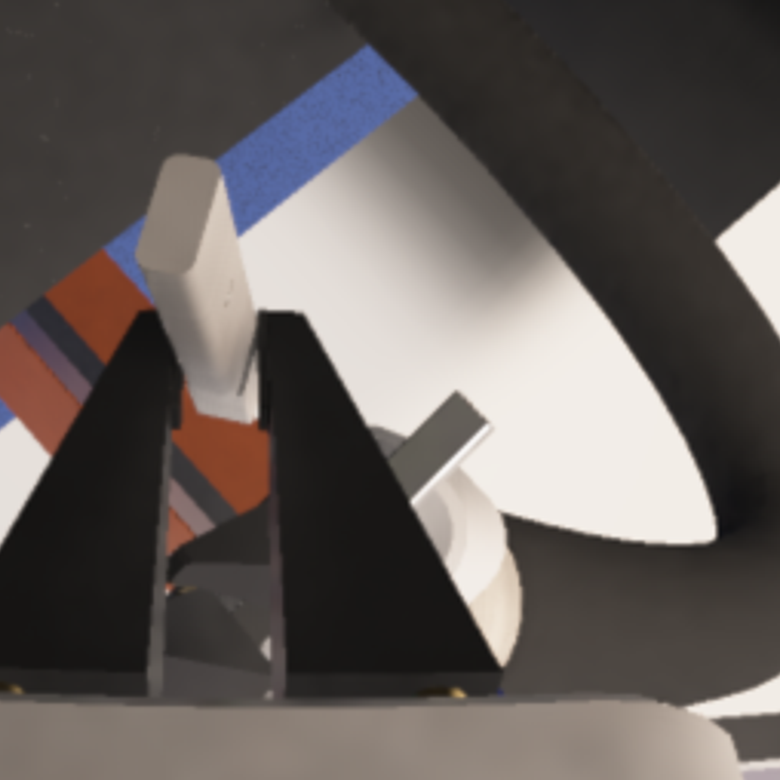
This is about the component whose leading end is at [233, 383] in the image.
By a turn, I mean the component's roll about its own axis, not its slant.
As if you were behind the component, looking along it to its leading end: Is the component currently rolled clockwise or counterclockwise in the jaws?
clockwise
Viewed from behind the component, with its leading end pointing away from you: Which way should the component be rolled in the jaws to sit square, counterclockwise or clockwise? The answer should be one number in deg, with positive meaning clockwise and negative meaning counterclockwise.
-14
